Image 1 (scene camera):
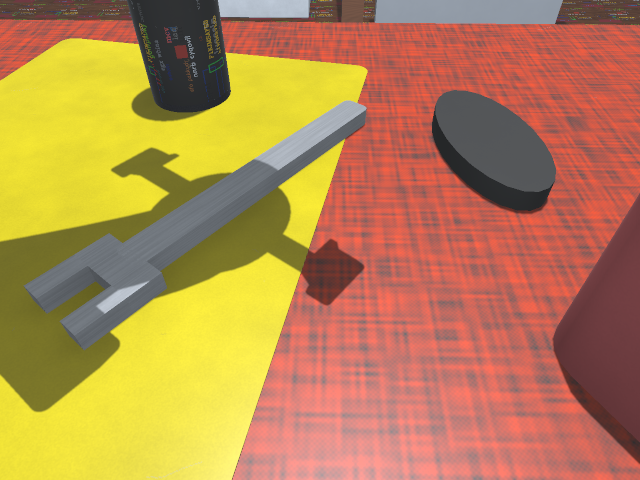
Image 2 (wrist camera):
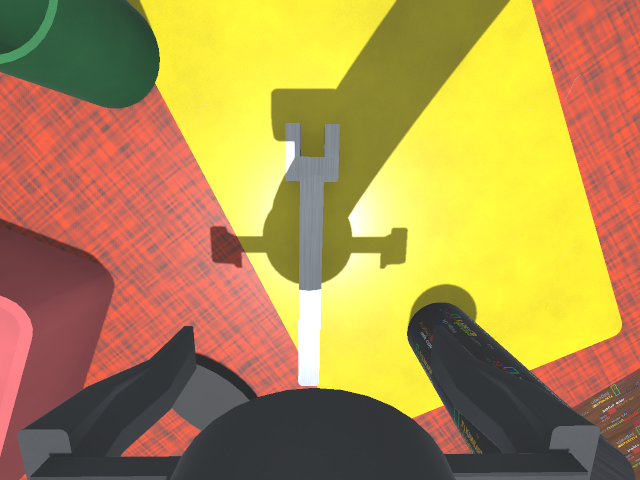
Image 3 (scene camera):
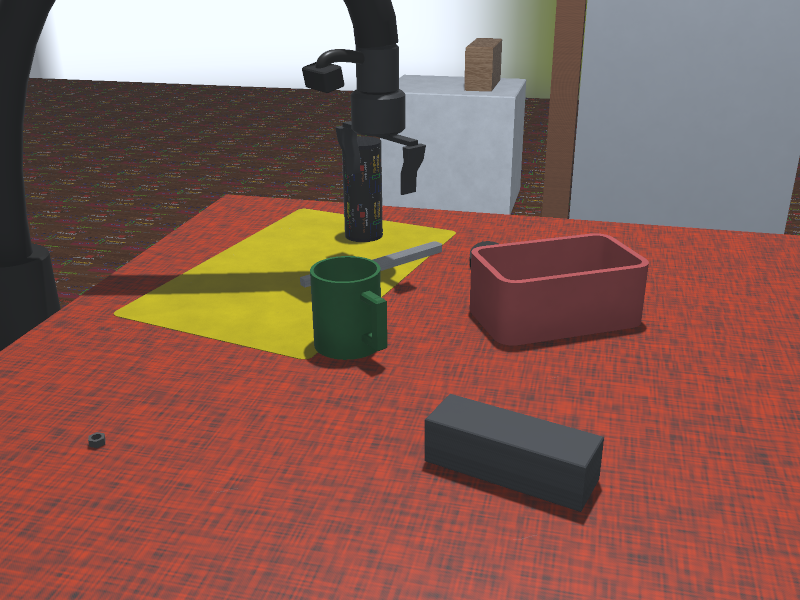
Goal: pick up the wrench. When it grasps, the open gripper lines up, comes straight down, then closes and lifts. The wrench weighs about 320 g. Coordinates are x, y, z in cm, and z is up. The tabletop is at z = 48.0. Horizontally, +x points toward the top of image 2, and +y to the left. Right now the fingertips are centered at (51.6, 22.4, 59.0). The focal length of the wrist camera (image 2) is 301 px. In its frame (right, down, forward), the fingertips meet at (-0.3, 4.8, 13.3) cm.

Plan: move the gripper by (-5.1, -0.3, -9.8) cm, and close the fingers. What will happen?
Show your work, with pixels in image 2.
Open fingertips: (252, 337) and (384, 337)
Their height above the table: 1.2 cm
Way in: clear.
Between the pads: nothing. They close 0.2 cm short of it.
Answer: The fingers miss it, and close on air.

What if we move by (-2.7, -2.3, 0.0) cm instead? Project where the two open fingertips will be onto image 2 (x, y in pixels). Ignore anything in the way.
(249, 399) and (476, 398)

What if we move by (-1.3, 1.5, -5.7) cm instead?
(208, 317) and (373, 317)

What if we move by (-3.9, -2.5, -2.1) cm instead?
(263, 392) and (457, 391)

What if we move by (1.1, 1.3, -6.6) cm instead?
(213, 276) and (375, 276)
